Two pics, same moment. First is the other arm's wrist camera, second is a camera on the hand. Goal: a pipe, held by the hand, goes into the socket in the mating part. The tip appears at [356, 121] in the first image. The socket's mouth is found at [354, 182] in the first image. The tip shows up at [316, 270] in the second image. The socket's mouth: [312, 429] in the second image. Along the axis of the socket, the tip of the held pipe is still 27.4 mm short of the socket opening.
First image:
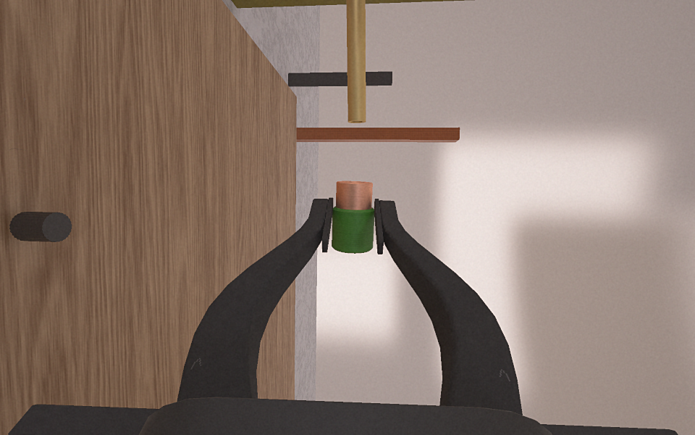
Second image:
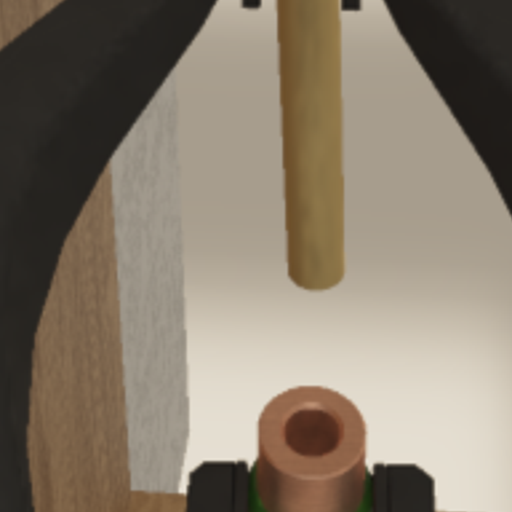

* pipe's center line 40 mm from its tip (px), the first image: [356, 28]
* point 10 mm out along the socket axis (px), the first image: [355, 160]
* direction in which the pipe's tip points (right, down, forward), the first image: [0.01, 0.99, 0.14]
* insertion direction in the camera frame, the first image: [-0.03, 0.99, 0.17]
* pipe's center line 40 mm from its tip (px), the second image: [309, 32]
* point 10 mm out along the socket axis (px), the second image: [313, 381]
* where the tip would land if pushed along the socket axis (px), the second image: [312, 404]
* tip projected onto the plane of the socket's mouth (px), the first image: [354, 181]

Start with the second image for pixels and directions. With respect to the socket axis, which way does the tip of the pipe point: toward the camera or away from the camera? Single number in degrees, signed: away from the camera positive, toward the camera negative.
-1

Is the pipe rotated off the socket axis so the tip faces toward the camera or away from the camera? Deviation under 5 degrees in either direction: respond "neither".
neither

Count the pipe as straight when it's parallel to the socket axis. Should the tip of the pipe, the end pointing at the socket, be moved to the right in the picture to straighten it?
No

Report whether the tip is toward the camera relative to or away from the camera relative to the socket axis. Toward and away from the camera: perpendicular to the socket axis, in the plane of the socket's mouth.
away

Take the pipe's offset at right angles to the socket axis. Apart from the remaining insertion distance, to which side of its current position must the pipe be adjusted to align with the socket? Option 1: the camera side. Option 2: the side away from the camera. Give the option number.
1

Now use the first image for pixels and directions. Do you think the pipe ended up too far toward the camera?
No

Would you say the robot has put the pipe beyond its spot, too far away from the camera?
Yes
